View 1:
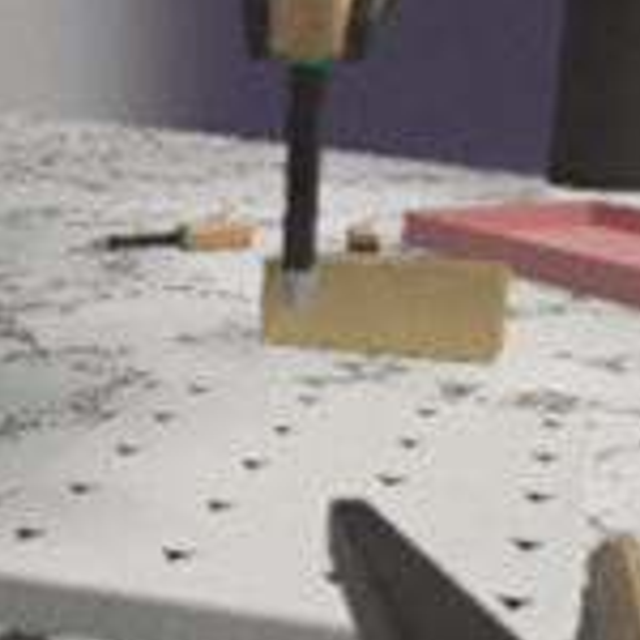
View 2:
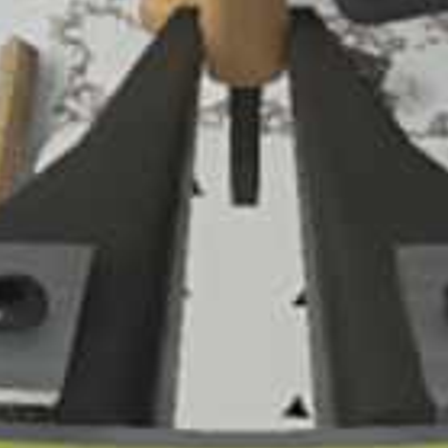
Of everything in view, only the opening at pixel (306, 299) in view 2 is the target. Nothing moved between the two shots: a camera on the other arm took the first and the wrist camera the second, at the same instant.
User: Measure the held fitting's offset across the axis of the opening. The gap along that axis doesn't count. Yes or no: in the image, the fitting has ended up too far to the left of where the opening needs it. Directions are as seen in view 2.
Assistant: Yes
